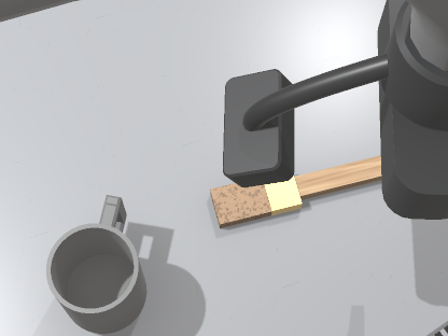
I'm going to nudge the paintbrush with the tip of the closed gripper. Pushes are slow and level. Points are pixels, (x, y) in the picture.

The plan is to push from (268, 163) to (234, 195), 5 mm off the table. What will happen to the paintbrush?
It slides, and turns counterclockwise by about 10° (seen from above).
